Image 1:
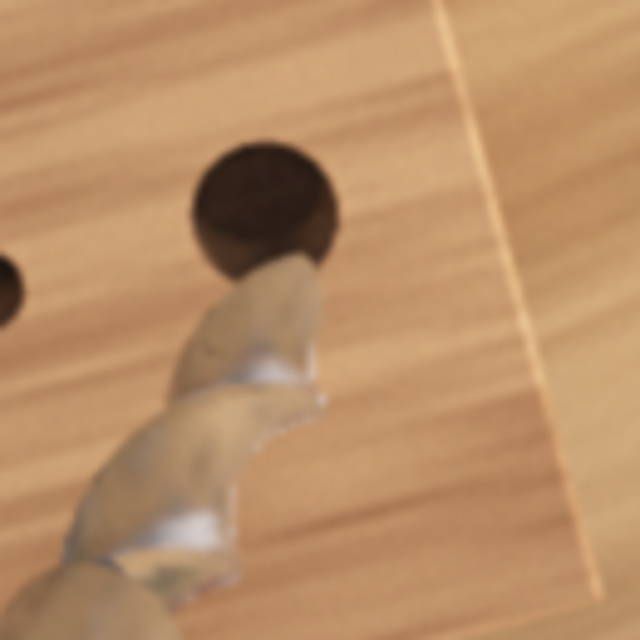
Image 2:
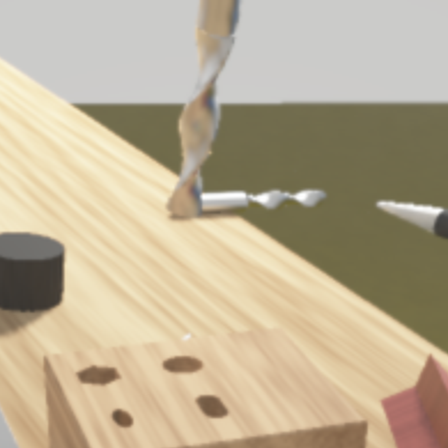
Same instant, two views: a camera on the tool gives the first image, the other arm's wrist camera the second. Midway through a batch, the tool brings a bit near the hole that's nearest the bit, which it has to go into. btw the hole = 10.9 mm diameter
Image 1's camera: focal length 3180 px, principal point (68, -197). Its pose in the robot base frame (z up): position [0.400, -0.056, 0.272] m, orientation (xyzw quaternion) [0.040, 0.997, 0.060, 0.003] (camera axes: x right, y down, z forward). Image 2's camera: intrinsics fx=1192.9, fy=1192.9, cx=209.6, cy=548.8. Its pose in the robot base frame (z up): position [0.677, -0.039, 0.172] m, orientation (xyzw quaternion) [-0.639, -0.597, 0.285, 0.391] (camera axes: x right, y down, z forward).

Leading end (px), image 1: (288, 323)
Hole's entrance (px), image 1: (265, 215)
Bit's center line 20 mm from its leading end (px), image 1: (214, 447)
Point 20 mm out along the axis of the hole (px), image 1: (275, 263)
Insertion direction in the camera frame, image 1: [0.03, -0.03, 1.00]
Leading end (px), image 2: (182, 211)
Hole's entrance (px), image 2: (182, 364)
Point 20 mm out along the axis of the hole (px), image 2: (182, 292)
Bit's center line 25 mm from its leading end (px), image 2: (200, 116)
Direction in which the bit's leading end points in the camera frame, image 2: [-0.17, 0.66, 0.73]
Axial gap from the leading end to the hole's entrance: 40.5 mm
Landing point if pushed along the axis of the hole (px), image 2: (182, 364)
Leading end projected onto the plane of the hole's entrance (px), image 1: (264, 215)

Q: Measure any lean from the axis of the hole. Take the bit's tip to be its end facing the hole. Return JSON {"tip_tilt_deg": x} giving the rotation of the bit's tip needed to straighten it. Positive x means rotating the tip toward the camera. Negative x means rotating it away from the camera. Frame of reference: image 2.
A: {"tip_tilt_deg": 14}

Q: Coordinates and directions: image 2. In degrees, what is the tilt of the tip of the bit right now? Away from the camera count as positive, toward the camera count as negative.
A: +14°

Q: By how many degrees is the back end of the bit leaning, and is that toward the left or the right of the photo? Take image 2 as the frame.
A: 9°, toward the right.
